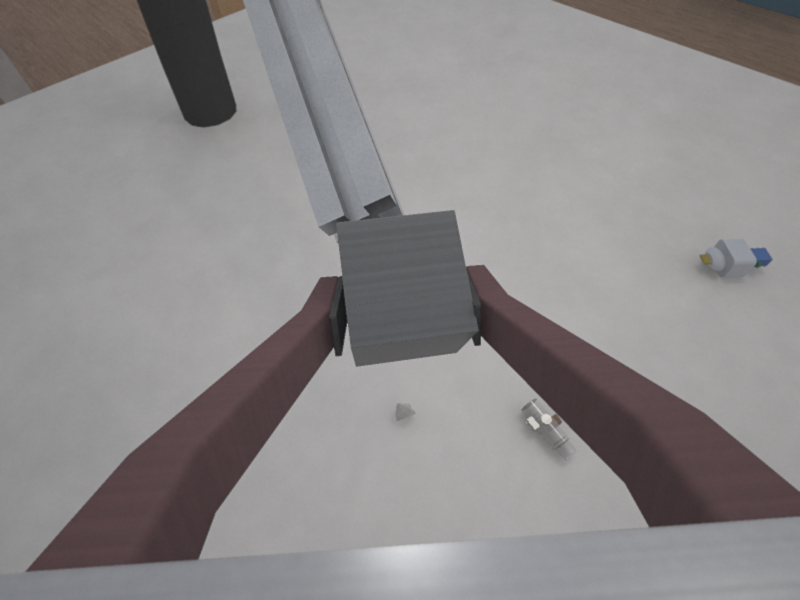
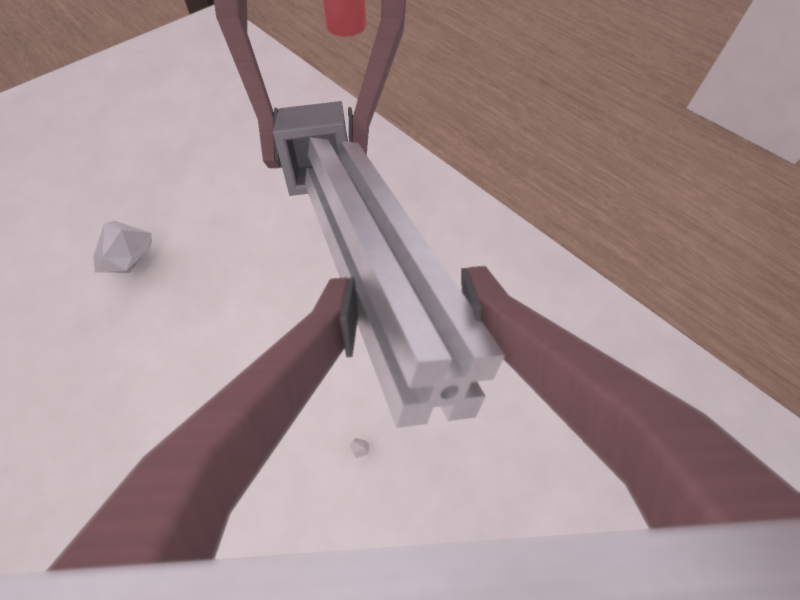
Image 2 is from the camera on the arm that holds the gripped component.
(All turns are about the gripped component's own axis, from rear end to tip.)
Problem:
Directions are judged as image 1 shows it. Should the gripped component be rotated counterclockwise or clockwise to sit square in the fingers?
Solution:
clockwise
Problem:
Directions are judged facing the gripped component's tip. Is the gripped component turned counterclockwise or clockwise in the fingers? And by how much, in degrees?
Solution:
counterclockwise, 18°
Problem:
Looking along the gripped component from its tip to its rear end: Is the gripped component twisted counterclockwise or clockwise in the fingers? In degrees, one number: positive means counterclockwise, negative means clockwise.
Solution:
18
